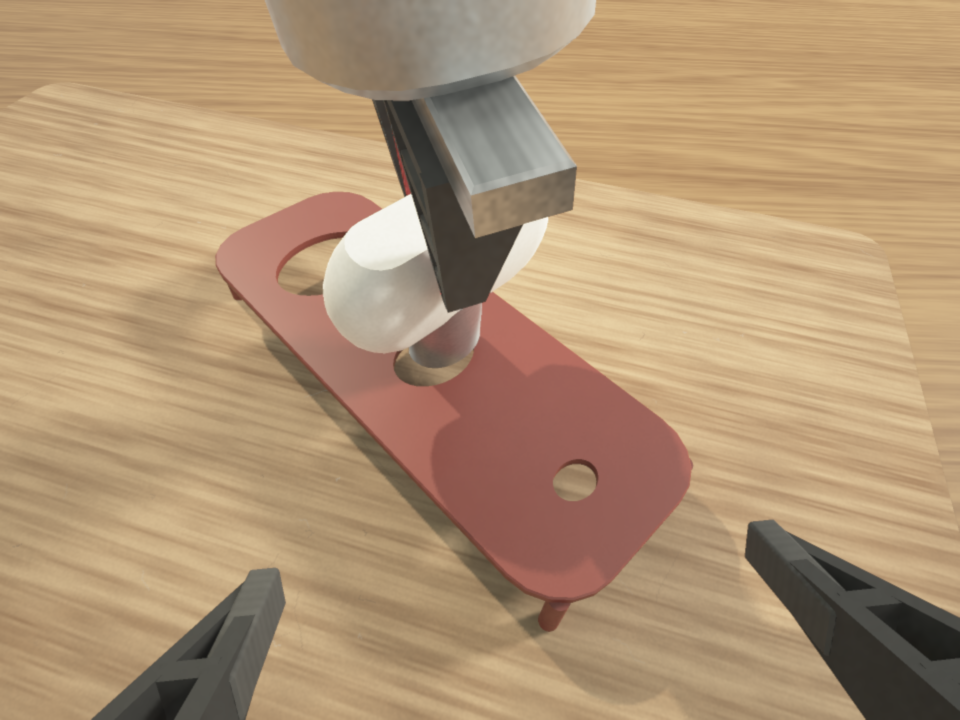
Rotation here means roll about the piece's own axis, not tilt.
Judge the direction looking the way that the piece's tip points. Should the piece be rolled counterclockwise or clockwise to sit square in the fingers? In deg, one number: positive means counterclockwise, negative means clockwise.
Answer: -23

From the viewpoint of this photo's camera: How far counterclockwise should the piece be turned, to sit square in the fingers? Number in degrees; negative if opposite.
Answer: -23

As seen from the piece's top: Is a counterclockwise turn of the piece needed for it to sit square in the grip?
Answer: no
